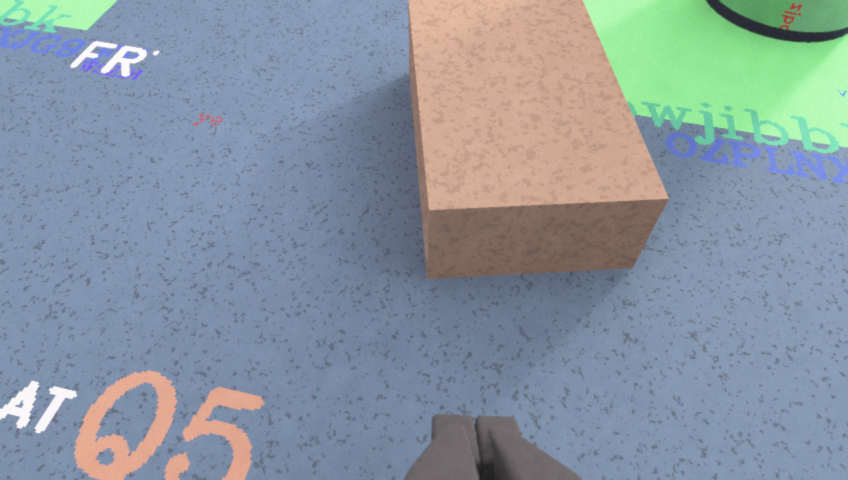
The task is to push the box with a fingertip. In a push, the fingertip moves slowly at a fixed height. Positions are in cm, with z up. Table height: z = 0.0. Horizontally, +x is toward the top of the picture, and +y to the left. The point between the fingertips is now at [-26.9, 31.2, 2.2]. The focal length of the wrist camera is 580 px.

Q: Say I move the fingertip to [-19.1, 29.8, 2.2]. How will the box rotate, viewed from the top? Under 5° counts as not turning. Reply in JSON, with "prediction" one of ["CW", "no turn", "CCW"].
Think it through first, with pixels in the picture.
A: The push goes from [473, 437] to [507, 164].
In the picture, it goes mostly up.
The center of mass is at [511, 122]. Projected to the push's height, it's at [514, 107].
The push's line passes through the center of mass.
Pushing up, through the center of mass, slides it with almost no turn.
Answer: {"prediction": "no turn"}

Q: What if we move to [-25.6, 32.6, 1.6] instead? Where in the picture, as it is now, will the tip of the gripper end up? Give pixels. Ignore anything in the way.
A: [406, 386]
